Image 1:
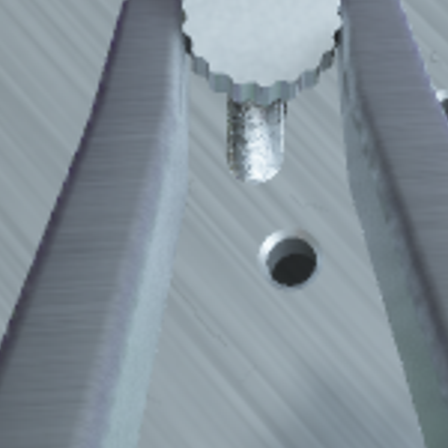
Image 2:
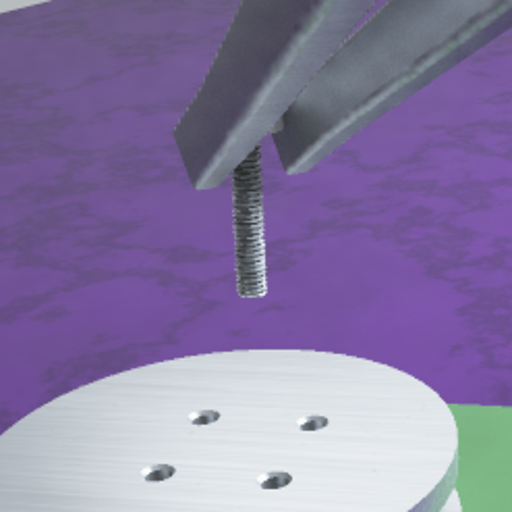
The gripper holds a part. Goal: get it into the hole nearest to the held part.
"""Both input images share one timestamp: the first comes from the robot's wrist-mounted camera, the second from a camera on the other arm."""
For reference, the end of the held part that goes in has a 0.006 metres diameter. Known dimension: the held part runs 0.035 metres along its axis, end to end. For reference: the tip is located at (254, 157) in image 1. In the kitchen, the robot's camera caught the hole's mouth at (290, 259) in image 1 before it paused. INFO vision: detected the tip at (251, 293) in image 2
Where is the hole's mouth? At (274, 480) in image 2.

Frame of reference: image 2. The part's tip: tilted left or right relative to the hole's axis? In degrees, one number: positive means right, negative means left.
-6
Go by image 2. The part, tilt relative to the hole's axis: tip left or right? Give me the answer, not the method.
left
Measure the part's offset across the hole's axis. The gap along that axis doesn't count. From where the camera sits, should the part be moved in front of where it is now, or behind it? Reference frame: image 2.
behind
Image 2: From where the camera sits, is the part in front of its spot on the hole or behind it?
in front
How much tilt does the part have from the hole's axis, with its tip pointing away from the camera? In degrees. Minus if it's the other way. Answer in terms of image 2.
-3
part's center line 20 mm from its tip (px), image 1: (258, 80)
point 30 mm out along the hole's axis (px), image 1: (268, 170)
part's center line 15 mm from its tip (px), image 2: (248, 215)
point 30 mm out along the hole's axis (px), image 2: (253, 353)
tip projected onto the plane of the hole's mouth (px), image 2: (282, 487)
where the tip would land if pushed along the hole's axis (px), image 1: (289, 290)
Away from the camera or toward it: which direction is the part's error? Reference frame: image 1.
Toward the camera.
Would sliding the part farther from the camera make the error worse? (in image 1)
No
